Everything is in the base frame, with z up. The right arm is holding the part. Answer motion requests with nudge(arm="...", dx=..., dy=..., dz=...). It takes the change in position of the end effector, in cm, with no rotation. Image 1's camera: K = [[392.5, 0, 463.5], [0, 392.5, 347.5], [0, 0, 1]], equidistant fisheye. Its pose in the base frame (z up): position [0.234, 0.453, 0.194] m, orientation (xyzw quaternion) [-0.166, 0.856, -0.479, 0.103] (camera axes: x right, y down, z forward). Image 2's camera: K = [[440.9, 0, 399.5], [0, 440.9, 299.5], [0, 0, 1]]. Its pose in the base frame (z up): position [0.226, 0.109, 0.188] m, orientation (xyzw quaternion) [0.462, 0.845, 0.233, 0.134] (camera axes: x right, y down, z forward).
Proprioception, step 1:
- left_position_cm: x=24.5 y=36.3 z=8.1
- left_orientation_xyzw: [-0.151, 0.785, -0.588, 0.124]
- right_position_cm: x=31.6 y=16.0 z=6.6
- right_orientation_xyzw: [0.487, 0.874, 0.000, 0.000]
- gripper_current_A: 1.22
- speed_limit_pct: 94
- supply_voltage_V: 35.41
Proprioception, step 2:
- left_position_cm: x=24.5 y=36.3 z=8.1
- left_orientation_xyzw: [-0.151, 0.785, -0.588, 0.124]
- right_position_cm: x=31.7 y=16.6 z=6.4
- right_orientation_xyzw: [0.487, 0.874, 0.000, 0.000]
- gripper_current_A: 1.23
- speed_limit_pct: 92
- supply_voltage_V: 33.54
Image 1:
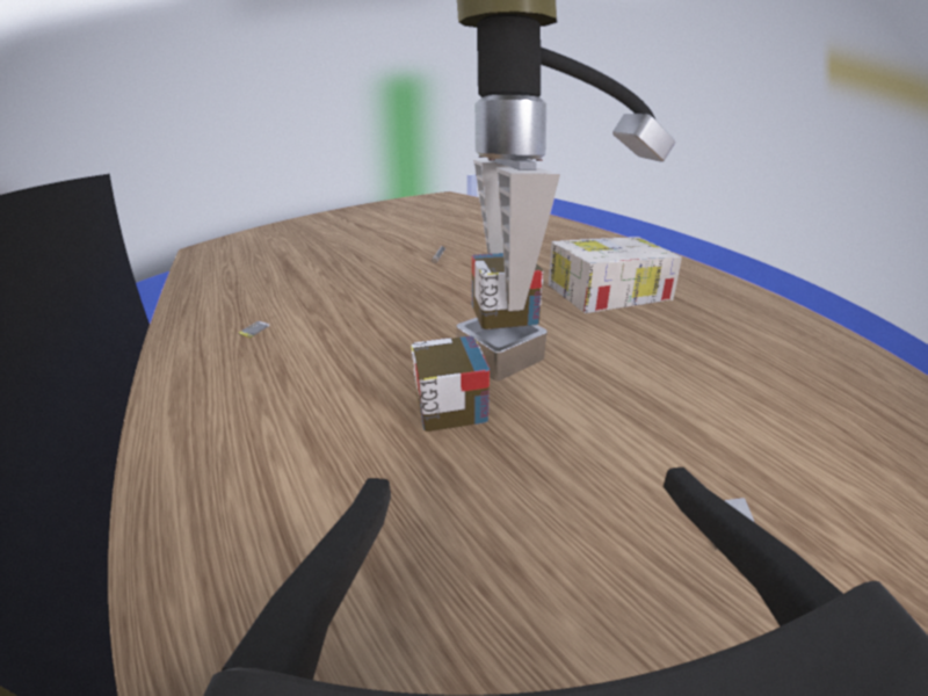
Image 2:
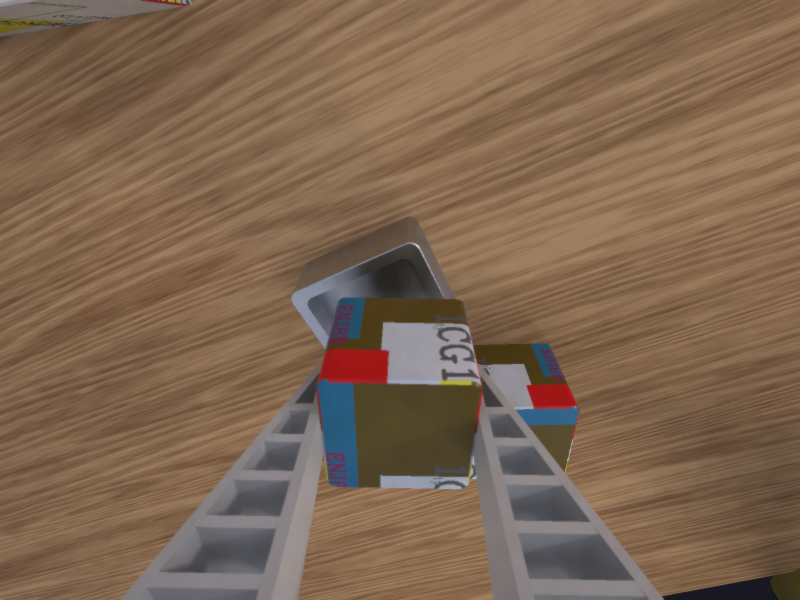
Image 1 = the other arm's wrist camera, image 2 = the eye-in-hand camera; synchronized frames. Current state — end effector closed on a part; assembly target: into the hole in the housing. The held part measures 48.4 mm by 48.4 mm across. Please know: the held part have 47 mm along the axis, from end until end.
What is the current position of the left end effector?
x=24.5 y=36.3 z=8.1
